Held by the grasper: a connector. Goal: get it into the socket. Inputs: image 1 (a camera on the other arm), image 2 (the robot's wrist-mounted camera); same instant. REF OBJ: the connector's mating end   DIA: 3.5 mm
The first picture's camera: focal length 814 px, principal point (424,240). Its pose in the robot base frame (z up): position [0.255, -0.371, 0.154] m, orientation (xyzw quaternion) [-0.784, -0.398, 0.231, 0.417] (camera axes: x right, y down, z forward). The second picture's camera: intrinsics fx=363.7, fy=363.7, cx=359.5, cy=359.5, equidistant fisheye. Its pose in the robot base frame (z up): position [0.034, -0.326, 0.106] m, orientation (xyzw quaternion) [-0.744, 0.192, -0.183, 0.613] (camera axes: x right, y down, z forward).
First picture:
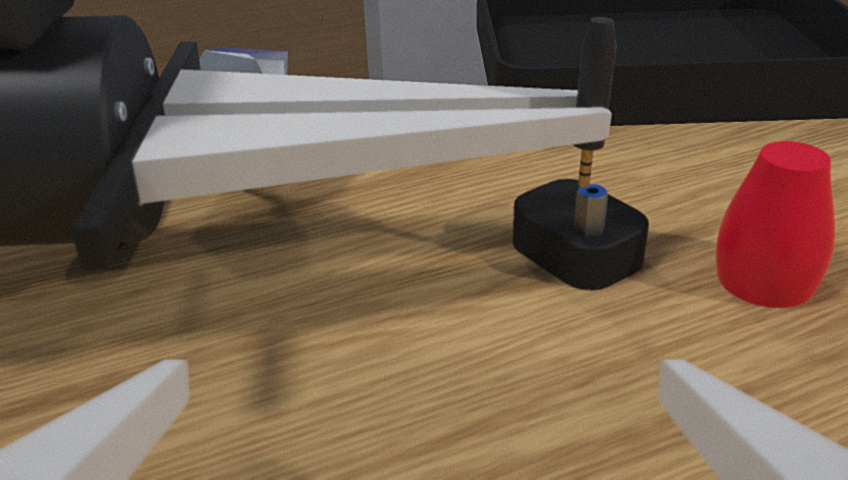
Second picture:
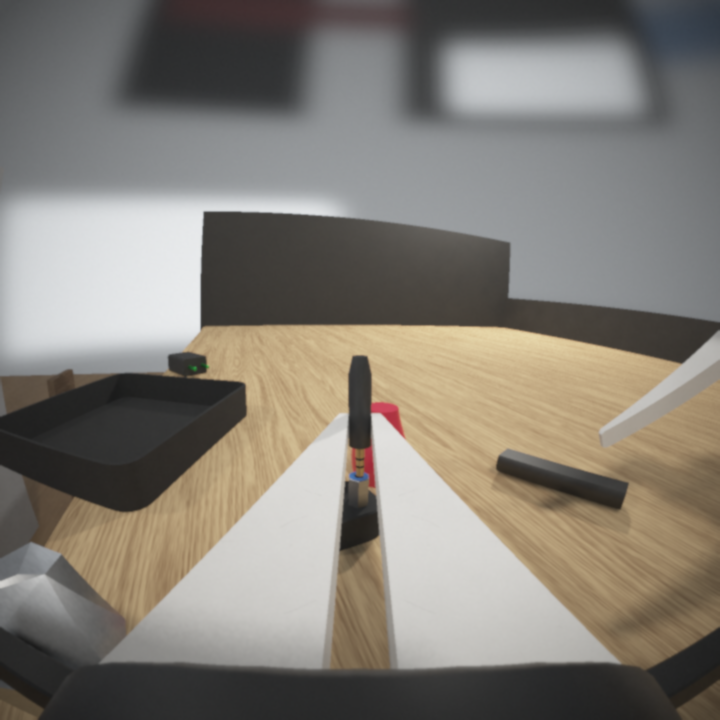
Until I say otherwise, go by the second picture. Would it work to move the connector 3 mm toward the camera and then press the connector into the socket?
Not yet. That move goes the wrong way. Tilt the connector's upper end 2° right, pivoting on its tip. Shift the connector 3 mm away from the camera. Then push it straight in.
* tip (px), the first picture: (583,186)
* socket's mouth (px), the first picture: (592,190)
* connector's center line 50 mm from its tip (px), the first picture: (601,21)
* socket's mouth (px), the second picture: (358,476)
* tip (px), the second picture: (359,475)
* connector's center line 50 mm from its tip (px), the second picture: (359,357)
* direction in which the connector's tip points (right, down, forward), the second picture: [0.00, 0.99, 0.15]
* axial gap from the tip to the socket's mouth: 2 mm
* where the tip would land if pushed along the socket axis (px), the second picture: (359,479)
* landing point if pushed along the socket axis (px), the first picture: (583,192)
